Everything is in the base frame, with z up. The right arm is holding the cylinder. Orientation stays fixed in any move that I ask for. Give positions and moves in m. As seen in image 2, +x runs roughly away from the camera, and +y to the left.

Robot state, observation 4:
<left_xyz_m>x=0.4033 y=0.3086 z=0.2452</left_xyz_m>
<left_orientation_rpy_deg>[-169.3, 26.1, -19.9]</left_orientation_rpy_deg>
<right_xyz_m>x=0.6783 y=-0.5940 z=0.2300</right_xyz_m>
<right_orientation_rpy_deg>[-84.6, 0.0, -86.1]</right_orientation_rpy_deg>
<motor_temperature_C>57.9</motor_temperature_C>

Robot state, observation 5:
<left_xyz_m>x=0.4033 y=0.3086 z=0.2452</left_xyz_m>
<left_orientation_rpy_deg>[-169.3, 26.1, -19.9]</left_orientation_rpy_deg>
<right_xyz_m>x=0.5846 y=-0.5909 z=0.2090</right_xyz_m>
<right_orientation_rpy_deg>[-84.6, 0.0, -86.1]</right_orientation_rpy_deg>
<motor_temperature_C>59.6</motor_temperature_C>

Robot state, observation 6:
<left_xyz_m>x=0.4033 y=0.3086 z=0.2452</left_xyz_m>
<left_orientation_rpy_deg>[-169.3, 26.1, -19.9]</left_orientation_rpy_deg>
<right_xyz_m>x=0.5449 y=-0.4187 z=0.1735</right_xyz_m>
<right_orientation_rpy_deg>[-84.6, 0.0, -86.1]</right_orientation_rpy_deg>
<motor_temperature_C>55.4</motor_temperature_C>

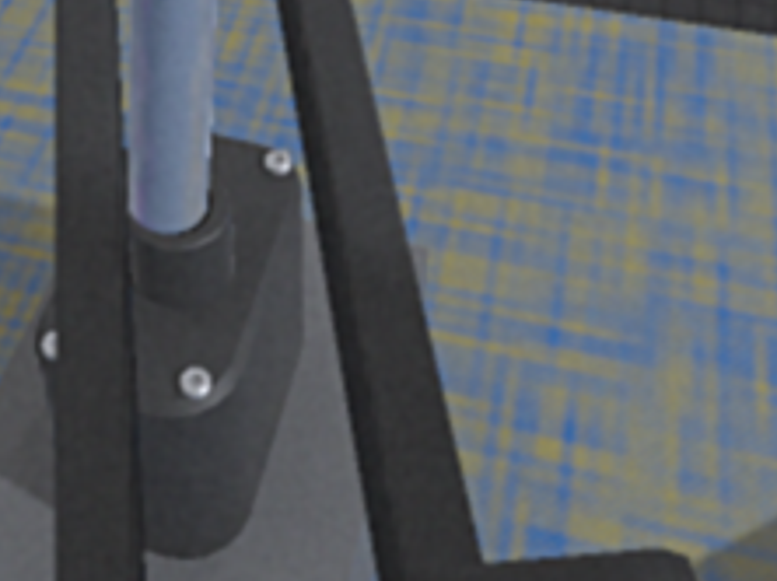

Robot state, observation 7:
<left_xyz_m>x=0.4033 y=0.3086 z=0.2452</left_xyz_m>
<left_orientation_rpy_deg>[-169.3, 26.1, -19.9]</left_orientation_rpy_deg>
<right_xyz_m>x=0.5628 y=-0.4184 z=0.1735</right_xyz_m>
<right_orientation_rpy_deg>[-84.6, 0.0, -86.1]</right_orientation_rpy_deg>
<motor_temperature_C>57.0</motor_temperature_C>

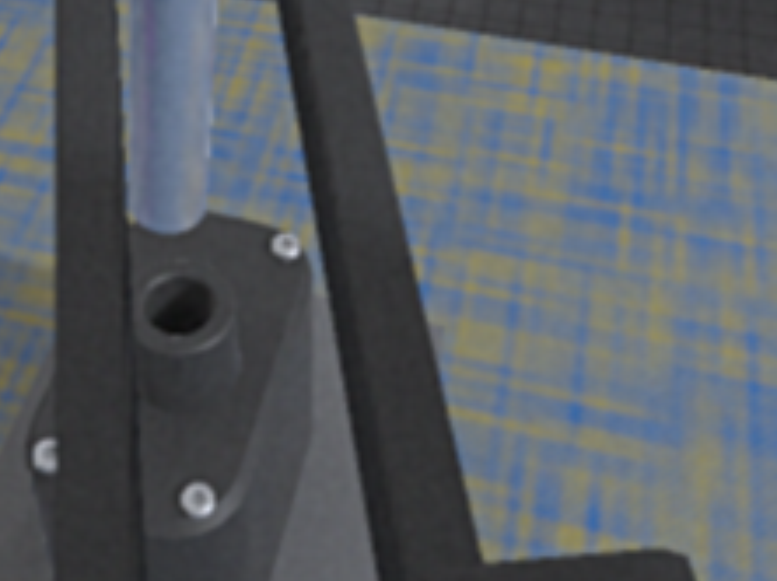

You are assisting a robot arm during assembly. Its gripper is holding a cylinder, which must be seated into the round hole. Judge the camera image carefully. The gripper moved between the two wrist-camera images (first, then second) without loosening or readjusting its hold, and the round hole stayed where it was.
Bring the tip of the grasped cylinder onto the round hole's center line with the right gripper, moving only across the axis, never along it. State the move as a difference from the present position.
x=0.0051 y=0.0002 z=0.0000
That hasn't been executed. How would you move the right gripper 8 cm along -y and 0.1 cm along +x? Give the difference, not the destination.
x=0.0010 y=-0.0800 z=0.0000
